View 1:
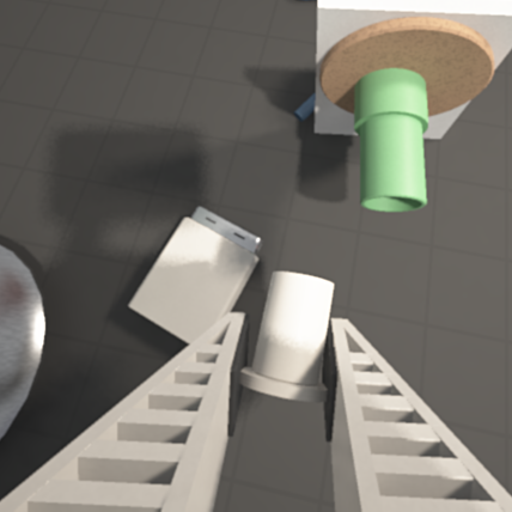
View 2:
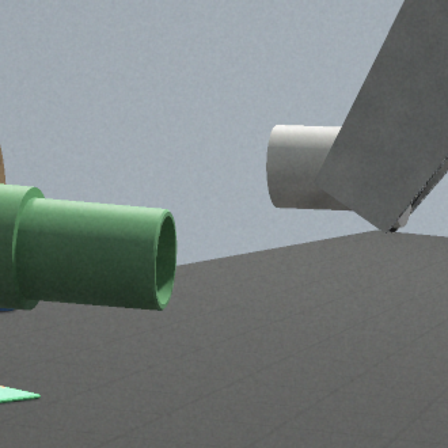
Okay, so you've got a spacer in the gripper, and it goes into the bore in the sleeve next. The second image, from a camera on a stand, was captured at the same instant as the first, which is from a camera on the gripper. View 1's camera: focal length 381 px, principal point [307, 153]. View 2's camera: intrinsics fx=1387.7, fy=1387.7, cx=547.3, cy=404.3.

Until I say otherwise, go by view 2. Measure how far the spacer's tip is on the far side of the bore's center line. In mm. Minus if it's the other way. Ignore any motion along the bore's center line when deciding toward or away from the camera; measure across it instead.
-26.2
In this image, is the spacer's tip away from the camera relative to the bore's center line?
no
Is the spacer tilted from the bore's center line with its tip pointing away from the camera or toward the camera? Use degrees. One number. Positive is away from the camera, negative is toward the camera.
8
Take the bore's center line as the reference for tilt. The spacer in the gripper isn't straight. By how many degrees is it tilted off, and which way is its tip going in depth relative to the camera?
8°, tip away from the camera
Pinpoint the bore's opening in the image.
[166, 260]
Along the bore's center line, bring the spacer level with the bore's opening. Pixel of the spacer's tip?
[138, 154]
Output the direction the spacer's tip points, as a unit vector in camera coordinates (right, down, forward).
[-1.00, -0.05, 0.08]
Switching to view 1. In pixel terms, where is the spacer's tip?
[303, 278]
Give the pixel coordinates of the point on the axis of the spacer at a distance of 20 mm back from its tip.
[284, 377]
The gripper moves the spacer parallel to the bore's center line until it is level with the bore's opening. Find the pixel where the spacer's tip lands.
[308, 179]
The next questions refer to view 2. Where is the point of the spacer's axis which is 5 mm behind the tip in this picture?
[306, 167]
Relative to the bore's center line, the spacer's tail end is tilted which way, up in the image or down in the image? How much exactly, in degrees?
up, 3°
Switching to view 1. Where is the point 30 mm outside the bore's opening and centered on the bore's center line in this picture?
[395, 312]
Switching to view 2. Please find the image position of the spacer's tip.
[278, 166]
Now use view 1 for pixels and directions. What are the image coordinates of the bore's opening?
[392, 204]
